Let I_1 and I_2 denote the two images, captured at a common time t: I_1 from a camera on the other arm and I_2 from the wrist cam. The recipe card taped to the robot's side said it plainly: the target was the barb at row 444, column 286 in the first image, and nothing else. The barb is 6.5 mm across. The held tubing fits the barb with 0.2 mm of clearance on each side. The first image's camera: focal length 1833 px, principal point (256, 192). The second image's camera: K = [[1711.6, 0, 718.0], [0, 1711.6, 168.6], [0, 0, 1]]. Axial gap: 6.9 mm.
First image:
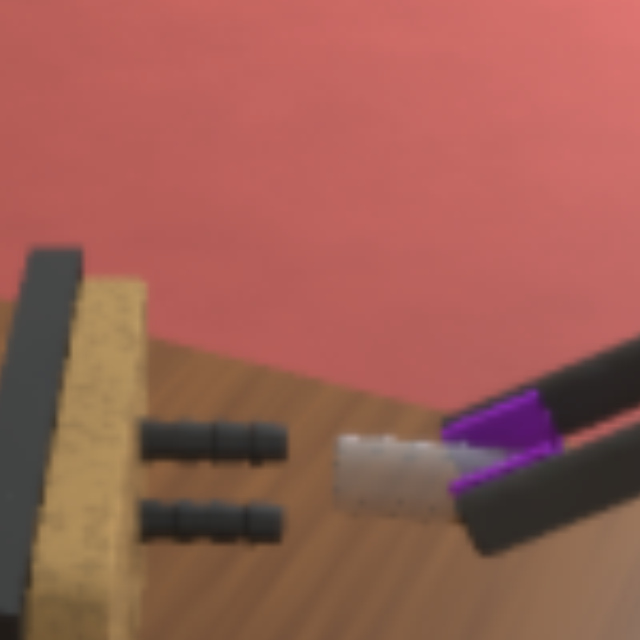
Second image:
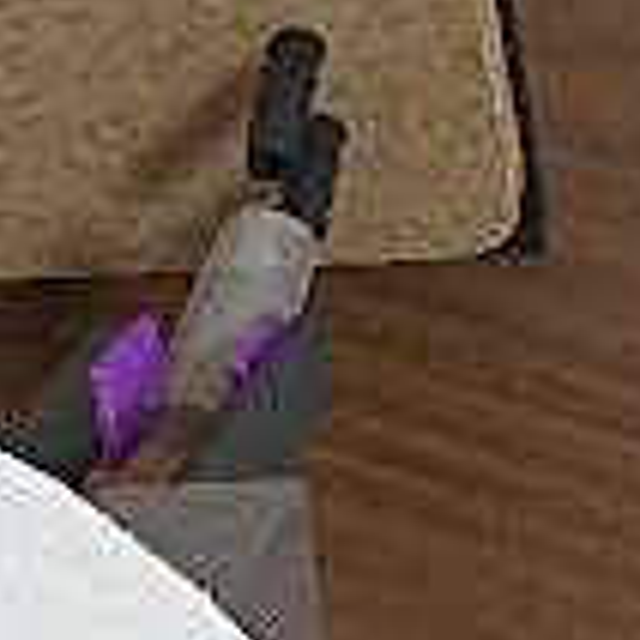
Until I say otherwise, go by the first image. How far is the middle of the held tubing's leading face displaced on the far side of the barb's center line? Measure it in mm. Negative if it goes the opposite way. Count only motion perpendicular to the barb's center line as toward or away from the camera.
3

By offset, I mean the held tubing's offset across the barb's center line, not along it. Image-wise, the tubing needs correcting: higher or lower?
Higher

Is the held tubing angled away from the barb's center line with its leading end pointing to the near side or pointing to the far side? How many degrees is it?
far side, 6°

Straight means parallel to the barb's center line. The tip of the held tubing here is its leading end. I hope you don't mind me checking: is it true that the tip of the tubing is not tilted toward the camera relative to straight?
Yes
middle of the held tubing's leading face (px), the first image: (334, 473)
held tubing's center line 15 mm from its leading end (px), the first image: (442, 483)
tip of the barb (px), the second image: (268, 164)
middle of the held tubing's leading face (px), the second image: (271, 240)
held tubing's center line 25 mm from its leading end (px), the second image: (198, 420)
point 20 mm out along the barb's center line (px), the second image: (234, 298)
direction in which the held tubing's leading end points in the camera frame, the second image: [0.10, -0.68, 0.73]
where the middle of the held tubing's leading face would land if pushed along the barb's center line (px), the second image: (281, 196)
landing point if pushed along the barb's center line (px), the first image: (285, 472)

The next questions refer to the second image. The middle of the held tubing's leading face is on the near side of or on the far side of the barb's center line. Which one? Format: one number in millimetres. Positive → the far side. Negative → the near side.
4
